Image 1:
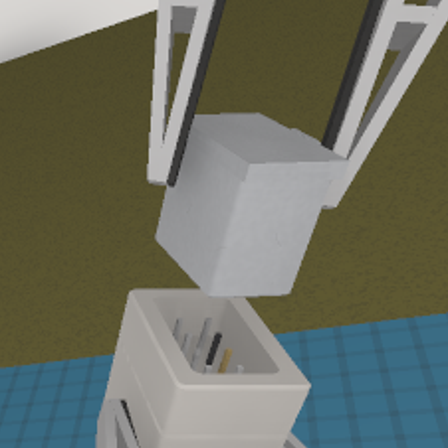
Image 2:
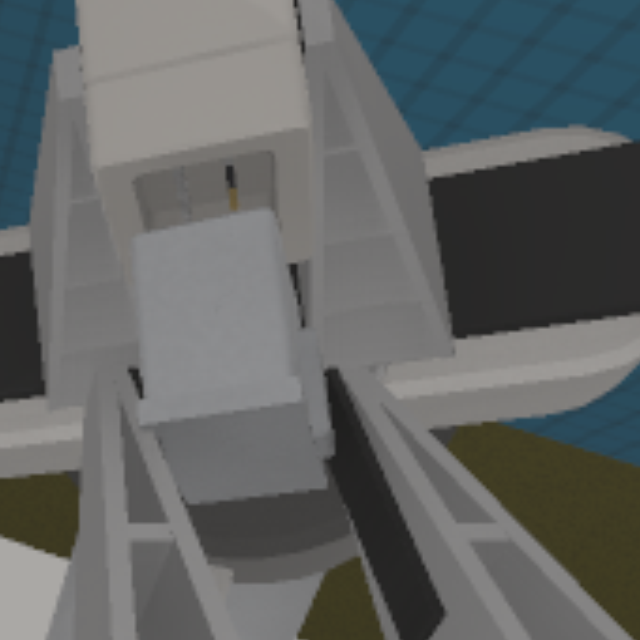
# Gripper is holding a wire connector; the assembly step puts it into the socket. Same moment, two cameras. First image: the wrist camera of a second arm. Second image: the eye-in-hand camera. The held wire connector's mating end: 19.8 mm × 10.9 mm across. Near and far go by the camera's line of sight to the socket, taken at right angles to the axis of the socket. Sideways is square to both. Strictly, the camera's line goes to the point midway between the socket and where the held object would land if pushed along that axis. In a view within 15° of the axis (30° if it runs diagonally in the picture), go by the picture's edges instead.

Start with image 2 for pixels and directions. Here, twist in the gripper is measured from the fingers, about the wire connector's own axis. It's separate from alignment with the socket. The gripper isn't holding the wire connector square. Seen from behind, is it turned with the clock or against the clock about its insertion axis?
It's turned against the clock.
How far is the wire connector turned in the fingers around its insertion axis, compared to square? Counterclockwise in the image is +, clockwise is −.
28.2°
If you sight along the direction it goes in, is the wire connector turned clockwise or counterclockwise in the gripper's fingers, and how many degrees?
Counterclockwise, 28.2 degrees
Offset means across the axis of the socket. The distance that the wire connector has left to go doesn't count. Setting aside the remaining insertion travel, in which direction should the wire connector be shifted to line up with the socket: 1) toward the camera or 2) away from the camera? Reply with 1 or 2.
2
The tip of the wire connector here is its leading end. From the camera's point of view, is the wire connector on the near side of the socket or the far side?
The near side.
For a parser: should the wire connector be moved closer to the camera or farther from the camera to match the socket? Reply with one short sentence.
It should be moved farther from the camera.
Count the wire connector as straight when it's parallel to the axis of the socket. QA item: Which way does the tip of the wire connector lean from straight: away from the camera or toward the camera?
The tip leans 1.9° away from the camera.
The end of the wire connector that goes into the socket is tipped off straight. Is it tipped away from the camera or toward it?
away
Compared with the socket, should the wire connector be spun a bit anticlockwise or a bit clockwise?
clockwise
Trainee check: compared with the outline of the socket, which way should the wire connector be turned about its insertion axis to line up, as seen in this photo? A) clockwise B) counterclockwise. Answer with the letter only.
A
